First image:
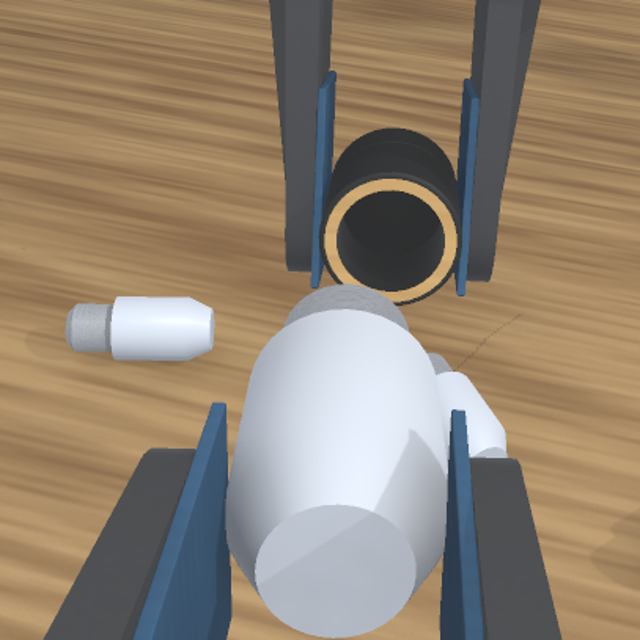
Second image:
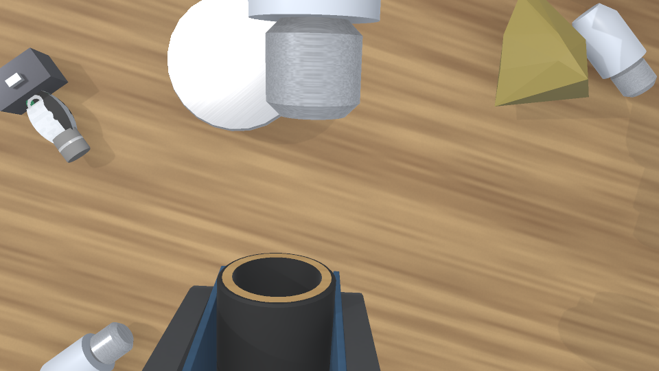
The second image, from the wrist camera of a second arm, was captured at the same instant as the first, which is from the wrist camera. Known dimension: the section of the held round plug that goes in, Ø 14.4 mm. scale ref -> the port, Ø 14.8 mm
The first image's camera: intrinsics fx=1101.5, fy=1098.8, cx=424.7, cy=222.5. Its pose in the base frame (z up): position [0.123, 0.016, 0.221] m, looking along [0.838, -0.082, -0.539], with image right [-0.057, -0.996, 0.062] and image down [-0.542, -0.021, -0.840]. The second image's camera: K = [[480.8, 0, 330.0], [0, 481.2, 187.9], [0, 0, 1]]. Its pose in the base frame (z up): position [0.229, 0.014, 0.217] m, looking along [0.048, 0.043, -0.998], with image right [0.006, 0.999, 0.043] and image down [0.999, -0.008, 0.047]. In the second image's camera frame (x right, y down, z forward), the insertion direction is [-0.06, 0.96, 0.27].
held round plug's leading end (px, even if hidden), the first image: (346, 334)
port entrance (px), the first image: (390, 241)
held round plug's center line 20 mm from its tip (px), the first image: (342, 425)
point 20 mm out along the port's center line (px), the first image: (387, 301)
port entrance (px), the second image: (277, 275)
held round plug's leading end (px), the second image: (312, 115)
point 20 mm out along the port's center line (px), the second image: (281, 157)
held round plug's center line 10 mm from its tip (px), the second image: (313, 47)
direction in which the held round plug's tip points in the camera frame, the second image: [-0.03, 0.96, 0.27]
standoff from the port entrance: 26.5 mm
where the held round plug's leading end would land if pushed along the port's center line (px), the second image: (304, 272)
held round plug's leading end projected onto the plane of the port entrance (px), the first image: (357, 250)
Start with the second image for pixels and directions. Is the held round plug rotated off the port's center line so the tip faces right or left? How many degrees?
right, 2°
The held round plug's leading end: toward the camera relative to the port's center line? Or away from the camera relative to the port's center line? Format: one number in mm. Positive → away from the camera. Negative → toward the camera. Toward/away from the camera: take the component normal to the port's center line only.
+1.4
